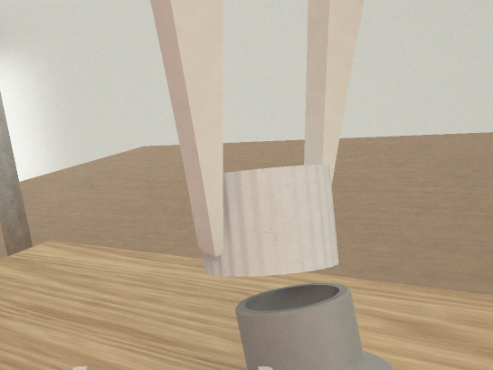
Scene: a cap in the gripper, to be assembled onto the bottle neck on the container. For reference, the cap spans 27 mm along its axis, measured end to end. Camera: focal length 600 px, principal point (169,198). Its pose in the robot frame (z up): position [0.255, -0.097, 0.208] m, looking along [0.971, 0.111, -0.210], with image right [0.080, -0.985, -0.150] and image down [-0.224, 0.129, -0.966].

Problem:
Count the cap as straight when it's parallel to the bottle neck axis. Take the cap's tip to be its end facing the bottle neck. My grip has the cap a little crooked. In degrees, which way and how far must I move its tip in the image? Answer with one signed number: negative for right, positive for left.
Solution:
-6°
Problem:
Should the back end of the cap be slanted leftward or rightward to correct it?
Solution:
It should be slanted leftward.
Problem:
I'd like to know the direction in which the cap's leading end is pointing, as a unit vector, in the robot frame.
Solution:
[-0.23, 0.04, -0.97]
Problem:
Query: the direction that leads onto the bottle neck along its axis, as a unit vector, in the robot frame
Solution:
[-0.18, -0.07, -0.98]
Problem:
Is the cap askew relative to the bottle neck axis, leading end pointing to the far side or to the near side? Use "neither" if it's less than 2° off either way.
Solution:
near side
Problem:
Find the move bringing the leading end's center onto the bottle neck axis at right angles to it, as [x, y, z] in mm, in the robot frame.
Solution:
[-1.7, -3.9, 0.6]
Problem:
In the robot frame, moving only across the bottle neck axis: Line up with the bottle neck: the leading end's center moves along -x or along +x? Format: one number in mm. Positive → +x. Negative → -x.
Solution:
-1.7
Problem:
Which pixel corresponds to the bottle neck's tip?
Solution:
(291,297)
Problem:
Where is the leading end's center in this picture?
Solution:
(270,267)
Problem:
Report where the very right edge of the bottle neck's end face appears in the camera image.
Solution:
(347,287)
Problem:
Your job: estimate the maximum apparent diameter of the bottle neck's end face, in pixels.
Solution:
112
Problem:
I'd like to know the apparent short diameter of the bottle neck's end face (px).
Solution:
24
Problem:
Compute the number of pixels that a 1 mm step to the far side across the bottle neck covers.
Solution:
0.8
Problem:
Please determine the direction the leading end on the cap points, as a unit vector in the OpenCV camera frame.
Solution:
[0.09, 1.00, -0.02]
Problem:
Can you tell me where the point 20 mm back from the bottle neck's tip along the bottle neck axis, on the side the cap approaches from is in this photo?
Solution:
(277,227)
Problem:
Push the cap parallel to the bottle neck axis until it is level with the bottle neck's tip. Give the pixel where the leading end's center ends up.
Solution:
(277,298)
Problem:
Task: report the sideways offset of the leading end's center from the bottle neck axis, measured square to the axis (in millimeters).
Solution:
4.3
